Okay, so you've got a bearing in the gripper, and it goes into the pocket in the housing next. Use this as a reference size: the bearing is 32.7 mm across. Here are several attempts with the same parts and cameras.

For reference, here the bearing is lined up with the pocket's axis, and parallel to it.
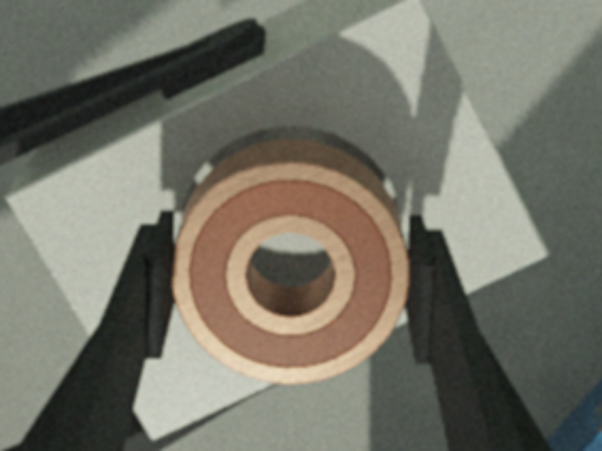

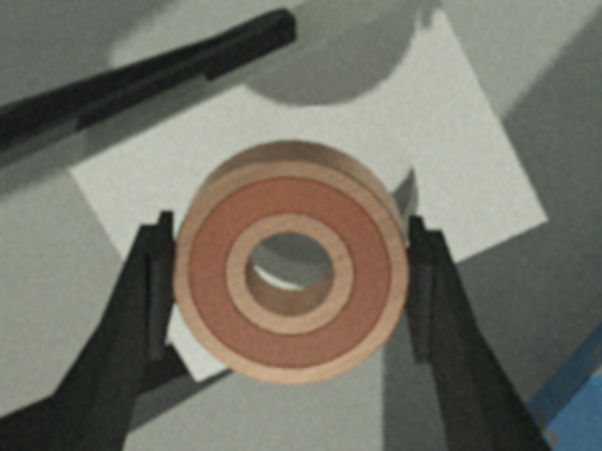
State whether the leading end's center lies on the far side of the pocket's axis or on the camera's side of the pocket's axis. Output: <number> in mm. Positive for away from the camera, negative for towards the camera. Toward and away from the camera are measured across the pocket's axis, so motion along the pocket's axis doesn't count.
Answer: -4
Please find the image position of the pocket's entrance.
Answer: [320, 199]
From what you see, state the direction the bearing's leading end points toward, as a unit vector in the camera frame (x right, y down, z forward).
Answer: [0.04, -0.20, 0.98]

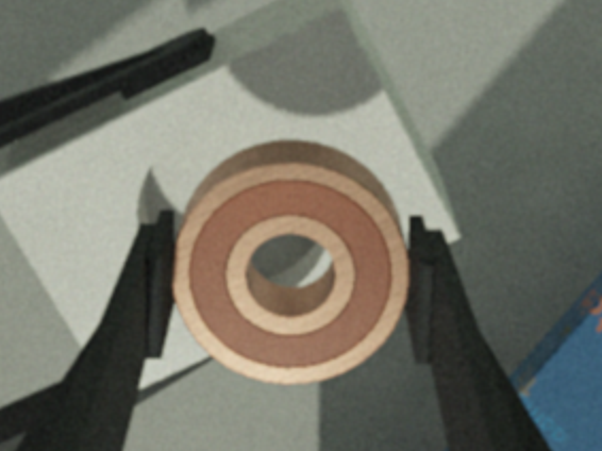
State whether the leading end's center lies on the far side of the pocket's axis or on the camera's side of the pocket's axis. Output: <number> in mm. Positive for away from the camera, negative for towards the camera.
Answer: -7
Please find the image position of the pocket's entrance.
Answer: [234, 216]
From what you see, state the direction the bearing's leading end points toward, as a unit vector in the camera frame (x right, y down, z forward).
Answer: [0.00, -0.24, 0.97]

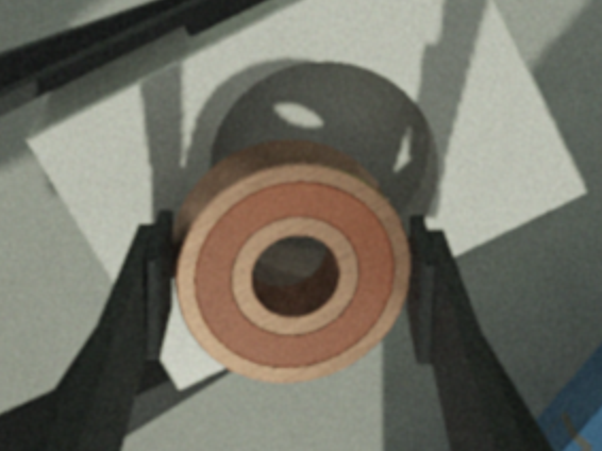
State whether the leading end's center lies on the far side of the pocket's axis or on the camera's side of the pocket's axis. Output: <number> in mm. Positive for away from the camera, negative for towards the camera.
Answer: 10
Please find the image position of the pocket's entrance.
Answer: [324, 172]
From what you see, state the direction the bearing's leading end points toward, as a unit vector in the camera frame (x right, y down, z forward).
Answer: [-0.16, -0.26, 0.95]

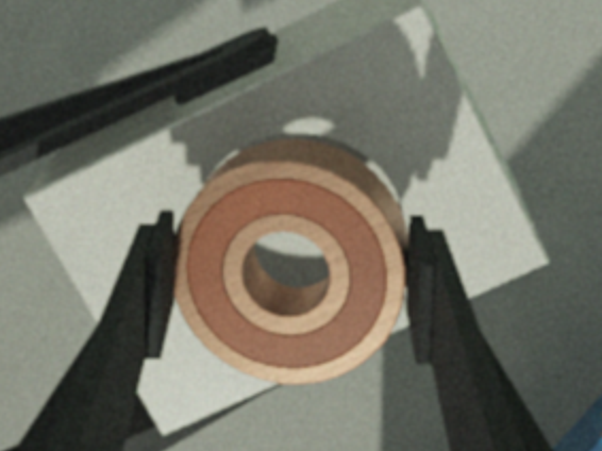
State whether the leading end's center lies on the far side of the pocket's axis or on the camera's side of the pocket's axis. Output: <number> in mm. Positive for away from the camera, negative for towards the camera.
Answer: -2
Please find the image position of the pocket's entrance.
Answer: [298, 236]
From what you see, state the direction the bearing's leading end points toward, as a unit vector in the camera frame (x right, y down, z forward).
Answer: [0.14, -0.22, 0.96]

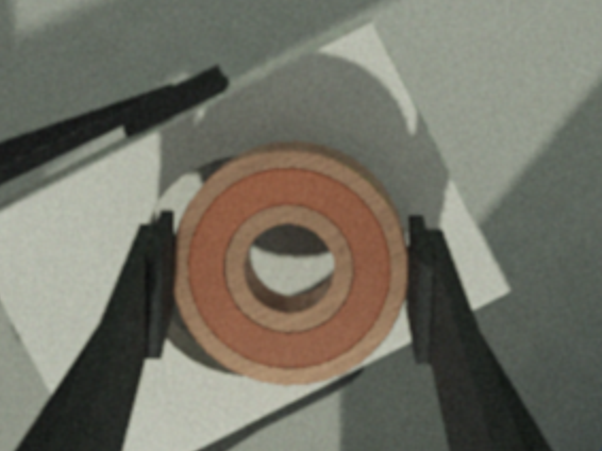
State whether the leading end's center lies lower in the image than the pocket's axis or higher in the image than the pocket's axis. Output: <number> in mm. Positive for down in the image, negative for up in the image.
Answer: -3
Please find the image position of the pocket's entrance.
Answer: [250, 266]
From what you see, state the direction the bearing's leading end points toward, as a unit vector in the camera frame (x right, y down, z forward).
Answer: [0.06, -0.05, 1.00]

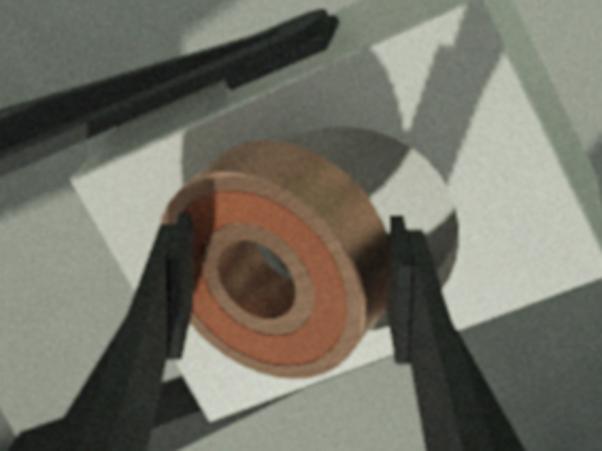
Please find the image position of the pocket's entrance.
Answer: [346, 232]
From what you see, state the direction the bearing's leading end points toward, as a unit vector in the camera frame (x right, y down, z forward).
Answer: [0.46, -0.38, 0.80]
